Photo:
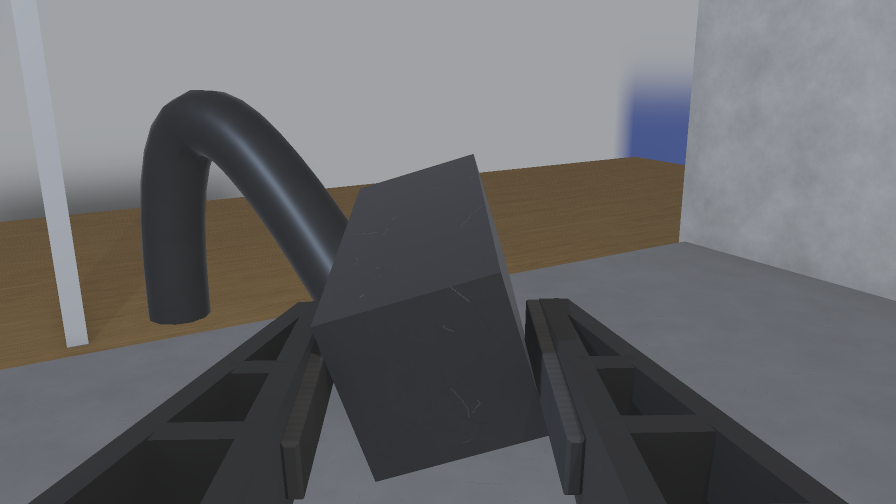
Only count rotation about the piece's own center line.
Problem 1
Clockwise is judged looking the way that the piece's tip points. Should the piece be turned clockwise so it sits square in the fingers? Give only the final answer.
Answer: yes

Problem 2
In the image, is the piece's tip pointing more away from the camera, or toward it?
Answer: away
